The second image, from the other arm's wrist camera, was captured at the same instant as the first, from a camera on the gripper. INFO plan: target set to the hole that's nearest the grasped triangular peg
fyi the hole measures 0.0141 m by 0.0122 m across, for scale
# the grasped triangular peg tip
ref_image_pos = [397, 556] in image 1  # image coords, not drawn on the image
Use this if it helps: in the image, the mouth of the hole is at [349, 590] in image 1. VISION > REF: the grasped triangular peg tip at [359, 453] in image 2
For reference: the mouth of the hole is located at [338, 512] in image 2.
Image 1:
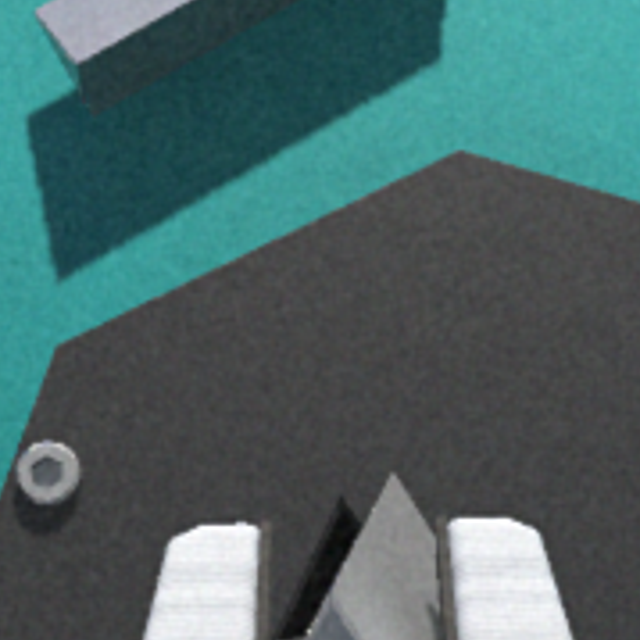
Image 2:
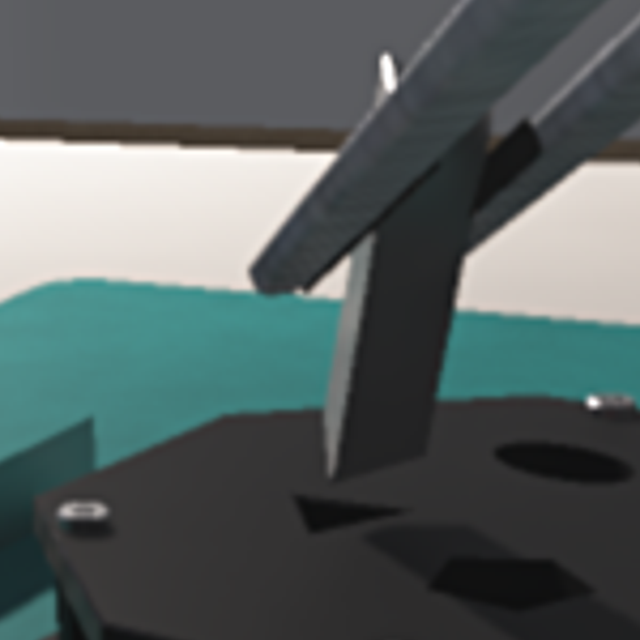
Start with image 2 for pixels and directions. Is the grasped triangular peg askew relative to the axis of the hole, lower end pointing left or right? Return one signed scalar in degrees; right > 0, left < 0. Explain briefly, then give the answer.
Lower end at [359, 453]
30 mm back along its center line: [396, 248]
If it were straight, that would be at [362, 211]
The difference has a component of 33.2 px right
At about 8.77 px/mm, that's 33.2 / 8.77 = 3.8 mm
Its tail end leans asin(3.8 / 30) = 7° that way, so its lower end points left
=> -7
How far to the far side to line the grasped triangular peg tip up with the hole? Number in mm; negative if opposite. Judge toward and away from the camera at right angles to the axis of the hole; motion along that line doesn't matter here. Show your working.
Lower end at [359, 453], hole at [338, 512]
Gap along the axis ≈ 6.2 mm
Pushed straight in, it lands at [358, 502]
Its miss has a component of 10.7 px to the far side
Scale that way ≈ 2.54 px/mm
Offset = 10.7 / 2.54 = 4.2 mm
=> -4.2
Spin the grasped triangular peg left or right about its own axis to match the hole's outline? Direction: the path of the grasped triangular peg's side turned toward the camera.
Right
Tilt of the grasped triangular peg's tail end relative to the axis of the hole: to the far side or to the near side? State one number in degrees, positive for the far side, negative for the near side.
-21
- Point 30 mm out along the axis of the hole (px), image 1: [347, 527]
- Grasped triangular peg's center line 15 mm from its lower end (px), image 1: [383, 591]
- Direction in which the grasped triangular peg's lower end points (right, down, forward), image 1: [0.09, -0.10, 0.99]
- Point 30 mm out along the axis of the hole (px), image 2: [340, 269]
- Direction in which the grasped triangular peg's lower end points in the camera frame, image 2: [-0.03, 0.80, 0.60]
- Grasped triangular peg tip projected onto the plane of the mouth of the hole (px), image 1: [395, 568]
